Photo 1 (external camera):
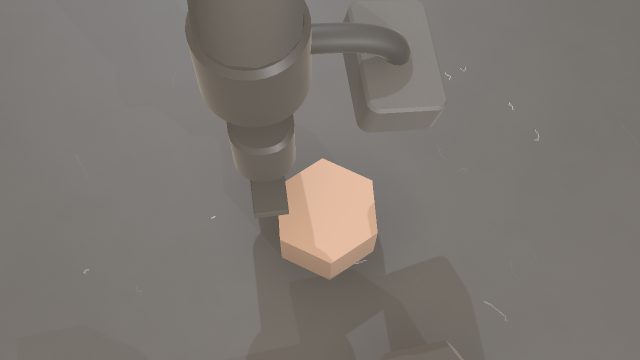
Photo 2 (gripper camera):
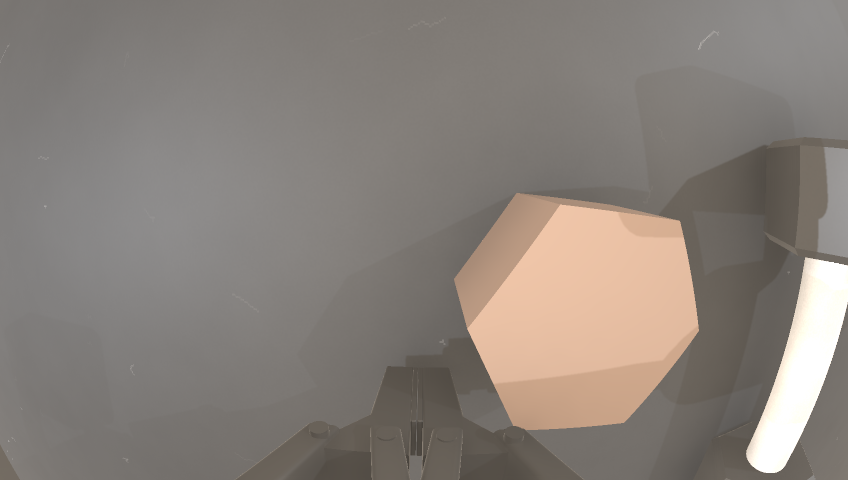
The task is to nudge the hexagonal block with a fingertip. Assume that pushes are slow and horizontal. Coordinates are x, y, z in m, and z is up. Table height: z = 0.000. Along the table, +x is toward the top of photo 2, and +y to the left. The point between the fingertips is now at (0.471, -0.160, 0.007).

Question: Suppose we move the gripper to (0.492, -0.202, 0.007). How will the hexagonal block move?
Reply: It slides, and turns counterclockwise by about 40° (seen from above).
